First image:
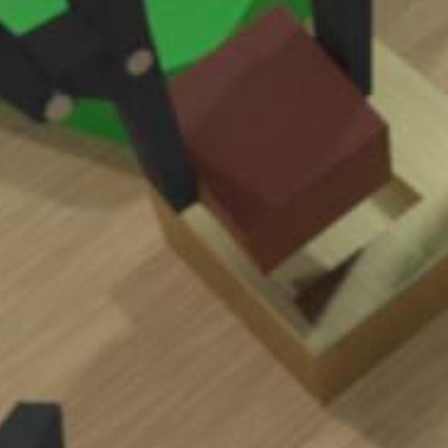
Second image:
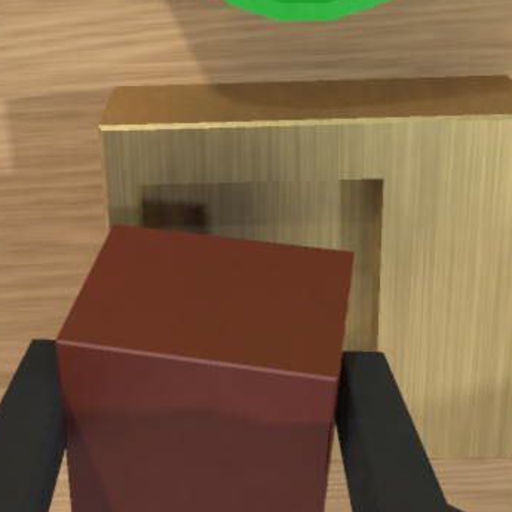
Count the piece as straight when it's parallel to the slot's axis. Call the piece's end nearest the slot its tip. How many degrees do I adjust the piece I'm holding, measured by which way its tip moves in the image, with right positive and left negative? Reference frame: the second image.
-11°

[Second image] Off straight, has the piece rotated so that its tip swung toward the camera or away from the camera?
Toward the camera

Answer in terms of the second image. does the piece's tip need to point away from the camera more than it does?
yes

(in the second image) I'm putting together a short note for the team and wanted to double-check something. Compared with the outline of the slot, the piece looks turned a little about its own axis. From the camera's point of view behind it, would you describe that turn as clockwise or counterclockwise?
Clockwise

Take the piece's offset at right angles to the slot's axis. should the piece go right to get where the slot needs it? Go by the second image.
yes
